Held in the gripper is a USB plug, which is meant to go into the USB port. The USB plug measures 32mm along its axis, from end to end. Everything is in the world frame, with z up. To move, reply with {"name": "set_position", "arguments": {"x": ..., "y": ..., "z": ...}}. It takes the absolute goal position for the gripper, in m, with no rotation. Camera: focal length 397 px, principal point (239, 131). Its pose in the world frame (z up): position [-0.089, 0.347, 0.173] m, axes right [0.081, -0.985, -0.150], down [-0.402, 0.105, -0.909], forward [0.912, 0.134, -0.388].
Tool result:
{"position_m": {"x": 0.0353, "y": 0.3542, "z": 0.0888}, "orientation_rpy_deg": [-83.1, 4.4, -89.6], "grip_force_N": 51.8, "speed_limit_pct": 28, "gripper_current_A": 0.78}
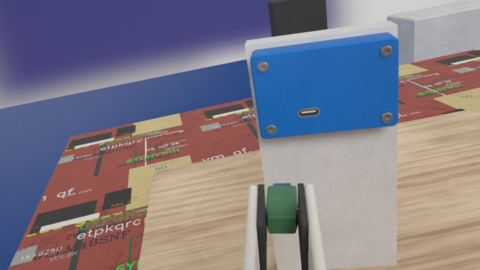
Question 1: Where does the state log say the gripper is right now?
{"x": 0.0353, "y": 0.3542, "z": 0.0888}
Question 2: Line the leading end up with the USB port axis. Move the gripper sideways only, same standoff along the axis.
{"name": "set_position", "arguments": {"x": 0.0353, "y": 0.3391, "z": 0.1104}}
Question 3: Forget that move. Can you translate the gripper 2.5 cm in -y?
{"name": "set_position", "arguments": {"x": 0.0353, "y": 0.3292, "z": 0.0888}}
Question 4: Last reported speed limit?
28%
